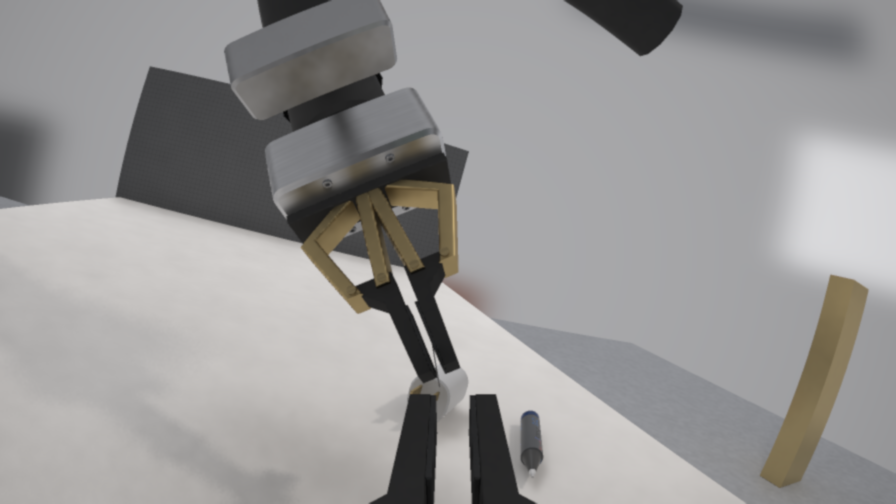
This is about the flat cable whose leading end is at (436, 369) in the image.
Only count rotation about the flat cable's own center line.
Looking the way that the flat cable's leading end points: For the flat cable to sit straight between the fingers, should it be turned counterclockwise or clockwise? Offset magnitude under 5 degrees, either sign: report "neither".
Clockwise
